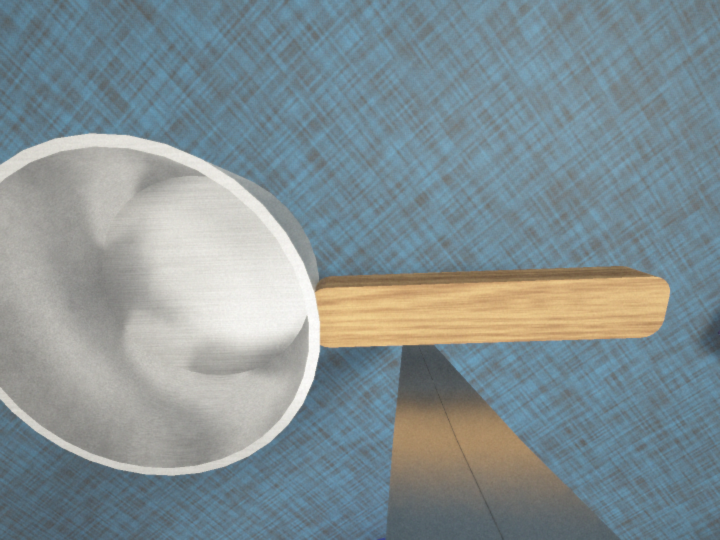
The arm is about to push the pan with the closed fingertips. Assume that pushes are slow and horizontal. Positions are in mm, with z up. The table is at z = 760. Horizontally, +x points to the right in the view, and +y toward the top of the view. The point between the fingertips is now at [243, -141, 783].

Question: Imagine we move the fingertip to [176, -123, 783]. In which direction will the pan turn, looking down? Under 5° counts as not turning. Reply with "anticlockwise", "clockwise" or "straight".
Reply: straight

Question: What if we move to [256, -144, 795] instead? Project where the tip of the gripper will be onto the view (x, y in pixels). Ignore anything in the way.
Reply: [451, 371]

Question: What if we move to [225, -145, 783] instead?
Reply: [376, 358]

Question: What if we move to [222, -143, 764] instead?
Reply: [367, 335]

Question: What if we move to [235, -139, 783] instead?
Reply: [398, 345]

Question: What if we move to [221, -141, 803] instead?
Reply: [367, 374]

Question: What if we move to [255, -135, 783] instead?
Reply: [444, 339]
